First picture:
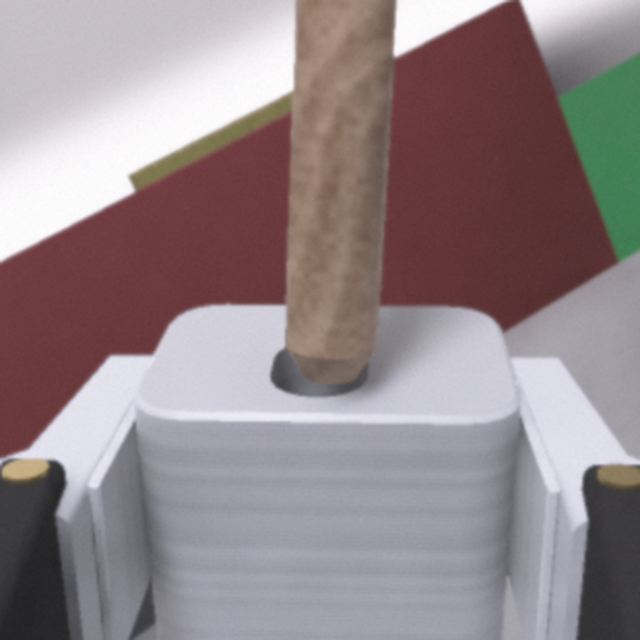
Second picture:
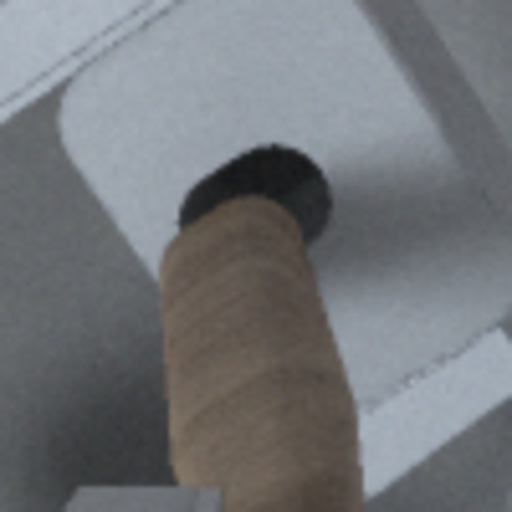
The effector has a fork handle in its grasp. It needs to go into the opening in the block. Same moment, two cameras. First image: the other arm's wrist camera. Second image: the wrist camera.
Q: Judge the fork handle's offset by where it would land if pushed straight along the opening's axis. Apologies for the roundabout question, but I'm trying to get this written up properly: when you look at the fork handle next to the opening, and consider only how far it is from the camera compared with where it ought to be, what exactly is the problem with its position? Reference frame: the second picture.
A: It's too far from the camera
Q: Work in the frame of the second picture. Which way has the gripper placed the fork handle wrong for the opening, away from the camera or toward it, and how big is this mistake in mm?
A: Away from the camera, 4.2 mm.
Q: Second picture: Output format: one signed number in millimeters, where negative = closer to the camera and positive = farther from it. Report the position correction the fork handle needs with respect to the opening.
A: -4.2
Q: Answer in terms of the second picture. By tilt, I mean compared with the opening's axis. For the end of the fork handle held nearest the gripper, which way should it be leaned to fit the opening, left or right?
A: left
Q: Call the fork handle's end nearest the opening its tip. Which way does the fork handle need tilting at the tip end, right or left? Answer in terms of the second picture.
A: Right
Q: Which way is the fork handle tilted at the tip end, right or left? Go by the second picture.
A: Left
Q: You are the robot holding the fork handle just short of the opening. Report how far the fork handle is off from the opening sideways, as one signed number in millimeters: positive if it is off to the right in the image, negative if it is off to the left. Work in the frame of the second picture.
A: -1.4 mm
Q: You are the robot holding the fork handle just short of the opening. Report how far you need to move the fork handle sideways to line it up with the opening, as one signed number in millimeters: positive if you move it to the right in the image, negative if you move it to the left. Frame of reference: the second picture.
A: +1.4 mm
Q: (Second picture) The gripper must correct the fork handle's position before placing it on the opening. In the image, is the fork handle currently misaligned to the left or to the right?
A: To the left
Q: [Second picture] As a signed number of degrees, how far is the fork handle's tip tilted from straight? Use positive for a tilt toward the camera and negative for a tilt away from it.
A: -4°
